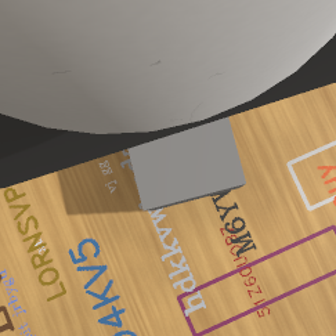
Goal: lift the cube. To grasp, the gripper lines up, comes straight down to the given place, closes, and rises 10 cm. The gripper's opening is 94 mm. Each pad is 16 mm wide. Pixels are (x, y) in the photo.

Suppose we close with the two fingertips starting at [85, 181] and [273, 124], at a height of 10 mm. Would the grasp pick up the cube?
Yes
